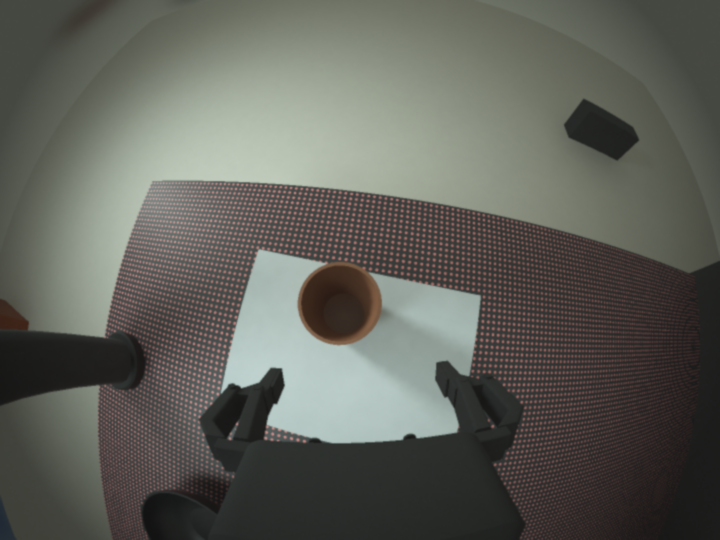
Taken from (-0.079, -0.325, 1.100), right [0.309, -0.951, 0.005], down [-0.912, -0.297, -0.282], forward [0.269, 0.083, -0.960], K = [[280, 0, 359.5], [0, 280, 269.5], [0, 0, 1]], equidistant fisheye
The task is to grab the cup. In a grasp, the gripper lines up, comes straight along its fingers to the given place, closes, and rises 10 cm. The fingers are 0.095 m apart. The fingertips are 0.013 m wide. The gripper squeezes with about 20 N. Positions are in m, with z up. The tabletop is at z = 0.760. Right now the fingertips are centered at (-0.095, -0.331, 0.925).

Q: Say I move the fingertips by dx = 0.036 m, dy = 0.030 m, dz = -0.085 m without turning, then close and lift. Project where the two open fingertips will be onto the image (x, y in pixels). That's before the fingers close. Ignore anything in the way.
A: (290, 322) and (391, 319)

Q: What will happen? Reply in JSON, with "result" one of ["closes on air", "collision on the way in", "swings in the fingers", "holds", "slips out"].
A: {"result": "slips out"}

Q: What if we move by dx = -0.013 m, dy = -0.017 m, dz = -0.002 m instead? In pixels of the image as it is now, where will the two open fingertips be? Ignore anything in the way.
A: (303, 405) and (452, 396)

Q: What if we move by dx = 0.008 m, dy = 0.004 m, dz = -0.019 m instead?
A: (289, 361) and (426, 356)

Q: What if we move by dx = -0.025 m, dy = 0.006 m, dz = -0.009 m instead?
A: (268, 405) and (412, 402)

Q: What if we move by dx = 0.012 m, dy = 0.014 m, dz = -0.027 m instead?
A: (280, 351) and (411, 347)

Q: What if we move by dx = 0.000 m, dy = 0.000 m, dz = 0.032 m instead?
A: (268, 382) and (451, 374)

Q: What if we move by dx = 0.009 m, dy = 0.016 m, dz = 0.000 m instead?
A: (265, 355) and (415, 351)

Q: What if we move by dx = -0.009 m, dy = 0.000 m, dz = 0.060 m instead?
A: (242, 407) and (465, 400)

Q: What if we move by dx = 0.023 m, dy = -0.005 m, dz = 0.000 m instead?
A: (302, 345) and (452, 338)
